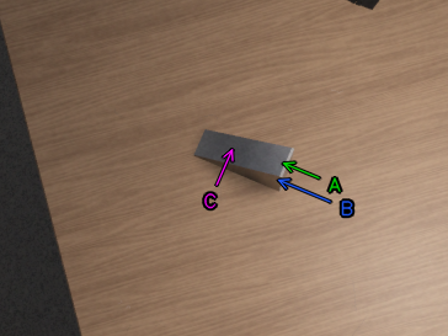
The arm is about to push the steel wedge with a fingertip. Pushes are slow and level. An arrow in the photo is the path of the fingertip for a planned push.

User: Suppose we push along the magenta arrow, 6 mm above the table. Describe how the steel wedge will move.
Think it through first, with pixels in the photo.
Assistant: The push goes from (216, 185) to (232, 150).
In the photo, it goes mostly up.
The center of mass is at (254, 160).
The push's line passes left of the center of mass.
Pushing up, left of the center of mass, turns it clockwise.
Answer: It slides, and turns clockwise by about 30° (seen from above).
